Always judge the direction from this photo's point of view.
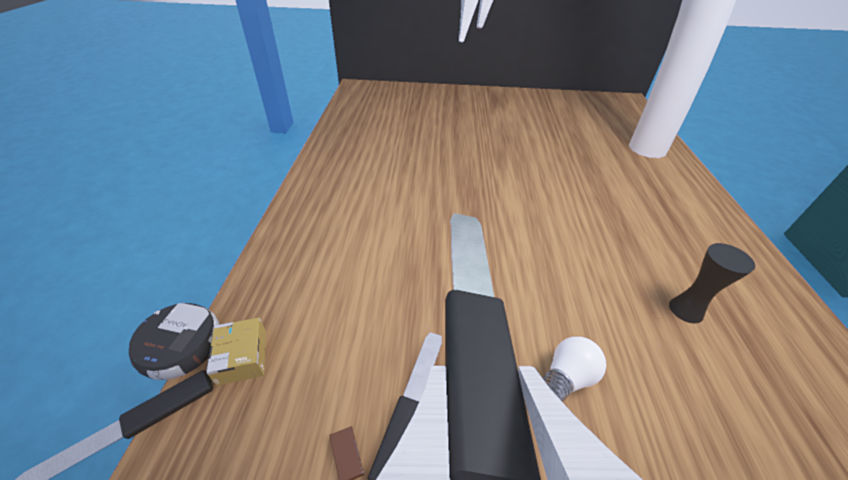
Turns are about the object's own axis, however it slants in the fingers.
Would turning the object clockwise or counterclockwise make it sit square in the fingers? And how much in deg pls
14° counterclockwise
